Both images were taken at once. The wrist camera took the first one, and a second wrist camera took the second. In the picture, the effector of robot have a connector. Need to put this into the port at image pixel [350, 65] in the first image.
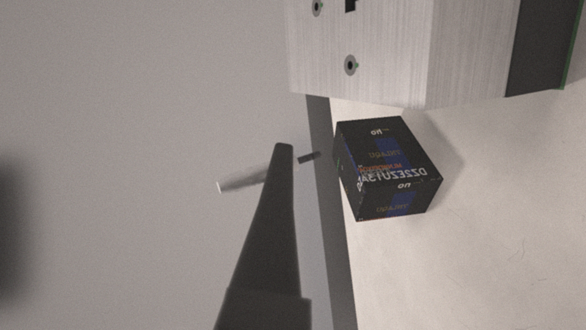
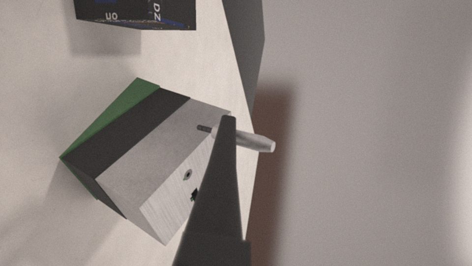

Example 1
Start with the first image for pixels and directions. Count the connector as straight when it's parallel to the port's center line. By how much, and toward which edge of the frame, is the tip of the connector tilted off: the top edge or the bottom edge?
6° toward the top edge
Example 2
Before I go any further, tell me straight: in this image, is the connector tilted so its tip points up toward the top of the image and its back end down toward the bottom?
Yes
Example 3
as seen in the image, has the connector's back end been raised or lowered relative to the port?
it's been lowered.
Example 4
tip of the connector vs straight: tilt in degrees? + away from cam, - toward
-3°
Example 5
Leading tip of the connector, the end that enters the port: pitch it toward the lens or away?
Away
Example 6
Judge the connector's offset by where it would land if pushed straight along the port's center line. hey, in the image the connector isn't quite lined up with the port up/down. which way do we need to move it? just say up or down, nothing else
up
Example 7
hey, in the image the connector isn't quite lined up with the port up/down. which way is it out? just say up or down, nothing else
down
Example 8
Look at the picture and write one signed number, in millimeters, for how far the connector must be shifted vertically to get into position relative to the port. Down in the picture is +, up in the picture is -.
-38 mm
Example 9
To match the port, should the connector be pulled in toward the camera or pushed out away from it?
Pulled in
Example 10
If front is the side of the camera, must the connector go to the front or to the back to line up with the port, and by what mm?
To the front, 21 mm.
